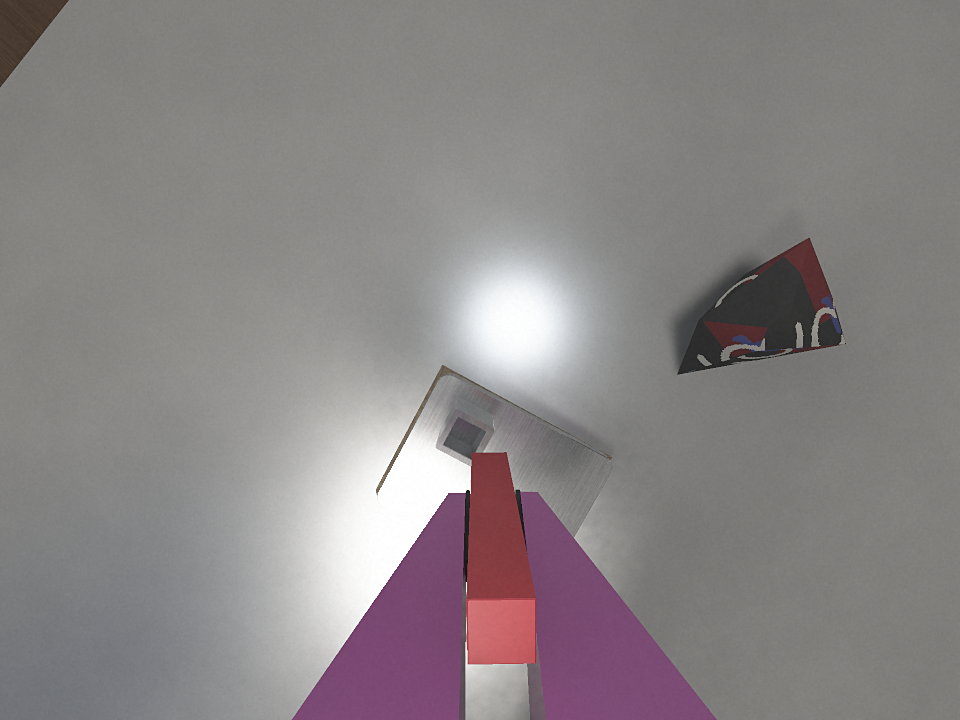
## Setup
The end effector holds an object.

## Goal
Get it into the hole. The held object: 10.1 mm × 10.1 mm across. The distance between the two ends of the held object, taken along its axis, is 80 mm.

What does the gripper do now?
Twist the object 29° clockwise, as seen from its tail end. Shift the object 8 mm to the left and 4 mm toward the top of the picture. Then slide it straight in.

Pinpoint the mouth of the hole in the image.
[464, 438]

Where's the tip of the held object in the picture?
[489, 469]

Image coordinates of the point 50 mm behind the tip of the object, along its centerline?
[494, 543]

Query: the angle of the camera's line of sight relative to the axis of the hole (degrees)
14°

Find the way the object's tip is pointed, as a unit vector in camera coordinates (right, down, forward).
[-0.01, -0.09, 1.00]

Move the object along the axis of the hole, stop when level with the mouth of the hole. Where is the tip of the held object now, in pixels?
[488, 450]

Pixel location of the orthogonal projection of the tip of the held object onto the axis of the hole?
[462, 455]
